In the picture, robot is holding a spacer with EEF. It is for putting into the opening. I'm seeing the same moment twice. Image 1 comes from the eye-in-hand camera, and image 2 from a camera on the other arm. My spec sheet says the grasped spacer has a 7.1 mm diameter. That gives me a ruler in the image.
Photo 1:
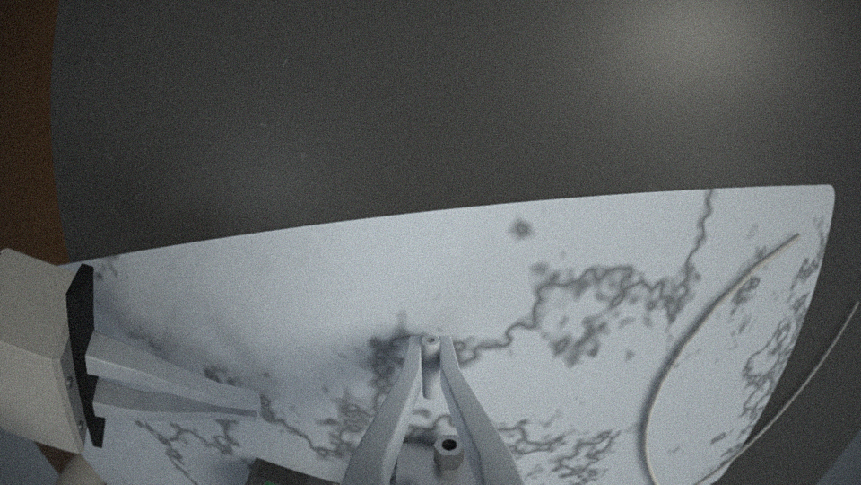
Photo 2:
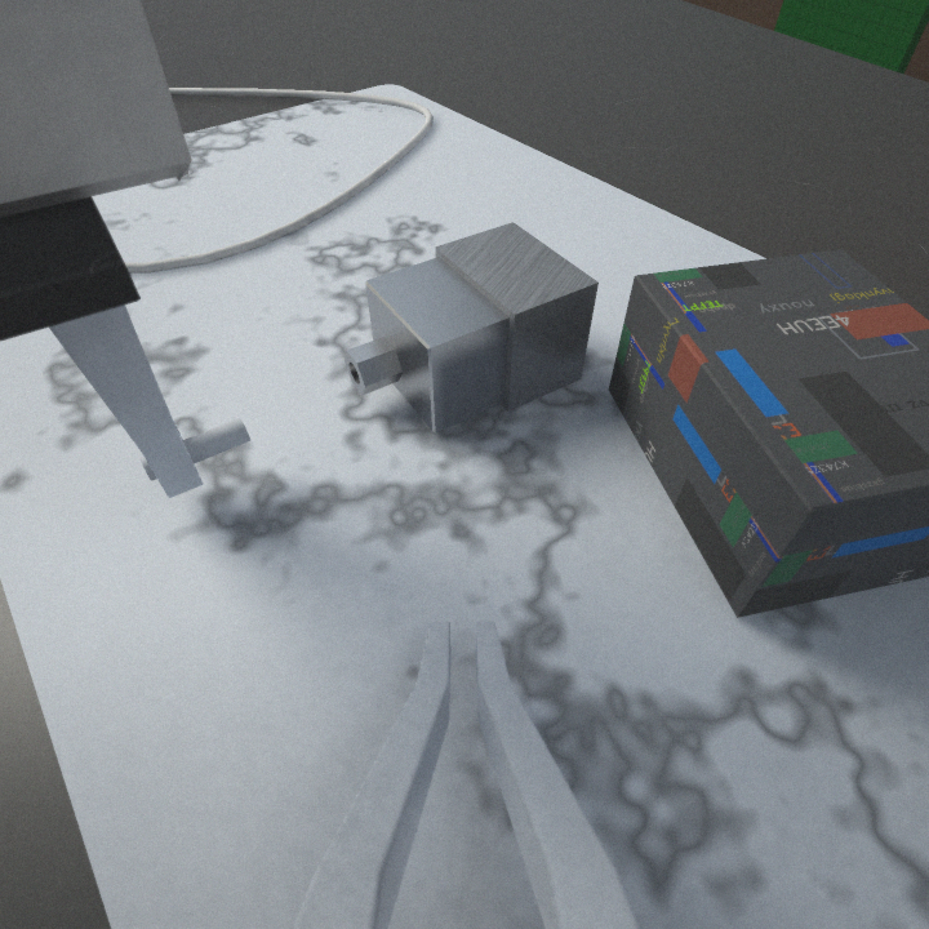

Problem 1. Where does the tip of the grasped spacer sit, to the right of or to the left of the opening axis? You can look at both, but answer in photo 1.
Left
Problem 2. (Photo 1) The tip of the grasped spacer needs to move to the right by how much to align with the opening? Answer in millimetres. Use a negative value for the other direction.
8.1
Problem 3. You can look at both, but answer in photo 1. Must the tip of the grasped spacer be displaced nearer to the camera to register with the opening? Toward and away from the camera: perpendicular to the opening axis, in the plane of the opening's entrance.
No
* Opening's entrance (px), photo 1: (449, 444)
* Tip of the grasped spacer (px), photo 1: (431, 394)
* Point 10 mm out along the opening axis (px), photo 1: (449, 432)
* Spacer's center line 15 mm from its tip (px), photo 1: (430, 366)
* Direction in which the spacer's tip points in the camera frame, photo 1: [0.02, 0.94, 0.35]
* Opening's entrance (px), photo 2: (354, 373)
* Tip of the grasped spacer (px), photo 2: (245, 429)
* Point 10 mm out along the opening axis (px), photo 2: (325, 384)
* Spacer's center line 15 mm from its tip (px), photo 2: (192, 450)
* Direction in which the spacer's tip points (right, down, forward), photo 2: [0.84, -0.41, 0.35]
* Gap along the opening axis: 37.7 mm
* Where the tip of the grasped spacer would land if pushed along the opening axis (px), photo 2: (365, 382)
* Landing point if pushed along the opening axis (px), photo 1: (432, 448)
